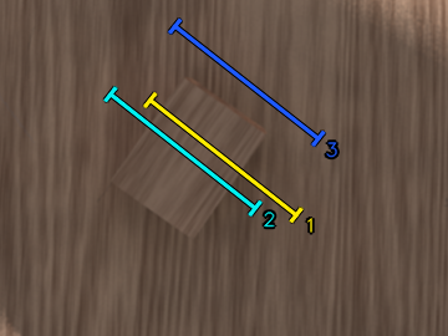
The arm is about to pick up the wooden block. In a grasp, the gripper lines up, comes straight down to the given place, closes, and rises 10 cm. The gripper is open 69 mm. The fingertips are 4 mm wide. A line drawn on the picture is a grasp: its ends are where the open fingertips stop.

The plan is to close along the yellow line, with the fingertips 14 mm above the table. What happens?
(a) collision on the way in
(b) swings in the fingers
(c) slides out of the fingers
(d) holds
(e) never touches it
d
